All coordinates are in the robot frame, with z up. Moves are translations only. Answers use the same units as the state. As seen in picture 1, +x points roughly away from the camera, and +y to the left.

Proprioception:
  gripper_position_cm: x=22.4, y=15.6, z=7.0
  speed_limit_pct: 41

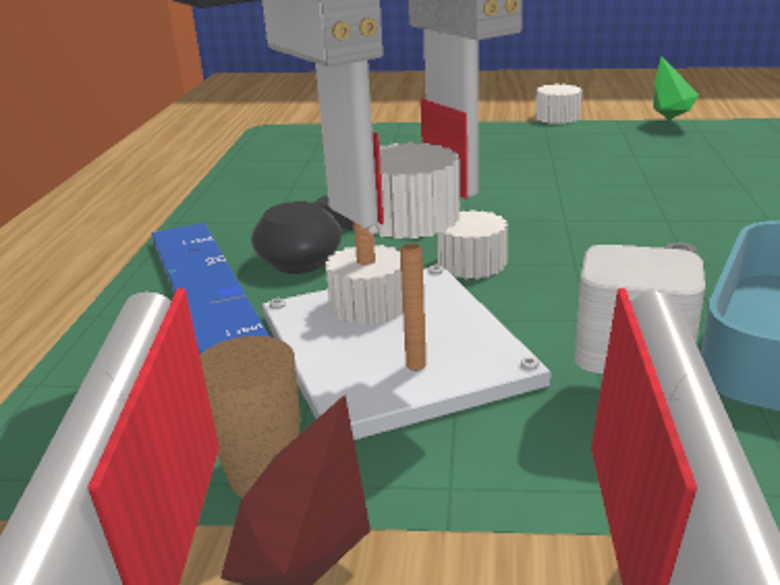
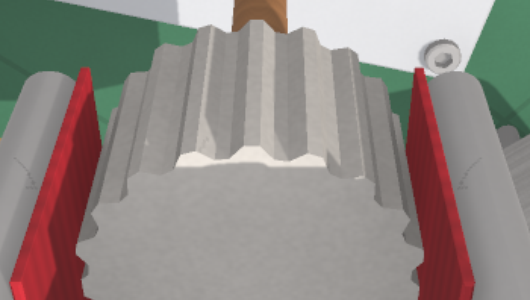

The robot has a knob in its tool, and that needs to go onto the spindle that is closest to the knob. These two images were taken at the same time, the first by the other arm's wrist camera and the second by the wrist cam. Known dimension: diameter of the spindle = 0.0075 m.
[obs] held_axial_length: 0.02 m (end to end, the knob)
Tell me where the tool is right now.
x=22.4, y=15.6, z=7.0
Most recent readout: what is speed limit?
41%
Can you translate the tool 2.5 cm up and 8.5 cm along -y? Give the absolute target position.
x=22.4, y=7.1, z=9.5
